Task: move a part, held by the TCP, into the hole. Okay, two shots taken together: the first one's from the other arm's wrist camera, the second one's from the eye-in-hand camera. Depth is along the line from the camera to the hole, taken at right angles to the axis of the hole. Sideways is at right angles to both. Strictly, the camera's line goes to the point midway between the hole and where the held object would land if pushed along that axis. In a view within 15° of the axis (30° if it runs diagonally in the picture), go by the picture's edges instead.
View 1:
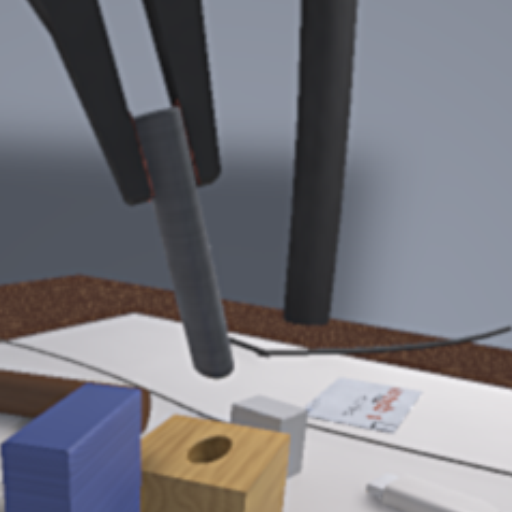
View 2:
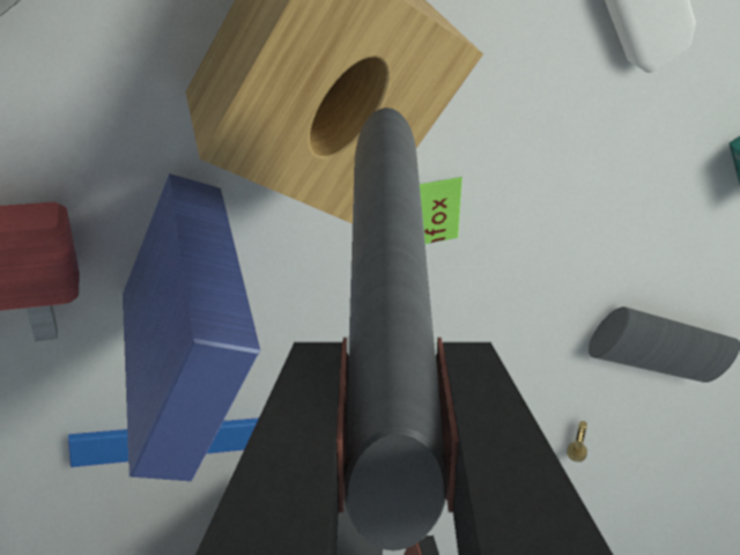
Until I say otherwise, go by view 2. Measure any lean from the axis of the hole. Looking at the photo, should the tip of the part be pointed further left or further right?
It should be pointed further left.

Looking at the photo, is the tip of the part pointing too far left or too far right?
It's pointing too far right.

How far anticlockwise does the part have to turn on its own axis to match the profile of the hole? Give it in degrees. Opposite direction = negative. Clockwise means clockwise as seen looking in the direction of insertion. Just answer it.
-35.2

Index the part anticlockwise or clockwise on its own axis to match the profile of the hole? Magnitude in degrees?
clockwise, 35.2°

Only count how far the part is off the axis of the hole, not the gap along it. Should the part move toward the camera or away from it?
away
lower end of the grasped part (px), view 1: (213, 365)
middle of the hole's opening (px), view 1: (209, 448)
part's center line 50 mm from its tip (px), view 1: (177, 208)
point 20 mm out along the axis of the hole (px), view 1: (212, 392)
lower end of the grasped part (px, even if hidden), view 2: (385, 166)
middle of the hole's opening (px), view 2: (348, 109)
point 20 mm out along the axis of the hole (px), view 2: (372, 149)
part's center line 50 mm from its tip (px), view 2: (391, 345)
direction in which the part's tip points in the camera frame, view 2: [0.00, -0.66, 0.75]
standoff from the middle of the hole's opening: 0.0290 m
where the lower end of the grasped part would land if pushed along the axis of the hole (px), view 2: (348, 105)
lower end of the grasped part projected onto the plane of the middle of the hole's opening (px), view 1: (209, 447)
